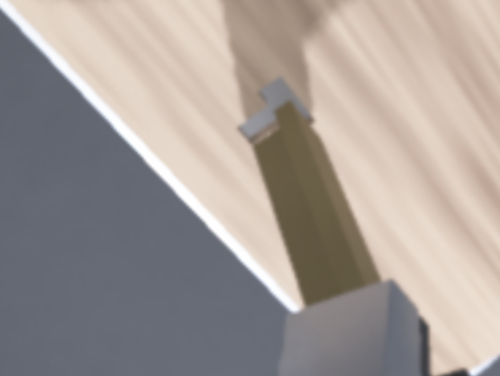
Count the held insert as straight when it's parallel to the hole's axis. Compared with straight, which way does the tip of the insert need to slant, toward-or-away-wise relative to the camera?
Away from the camera

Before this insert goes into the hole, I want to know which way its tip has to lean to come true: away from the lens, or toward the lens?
Away from the lens

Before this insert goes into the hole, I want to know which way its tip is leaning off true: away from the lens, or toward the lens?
Toward the lens

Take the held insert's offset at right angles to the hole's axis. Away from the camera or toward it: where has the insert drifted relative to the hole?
Away from it

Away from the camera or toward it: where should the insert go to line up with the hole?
Toward it
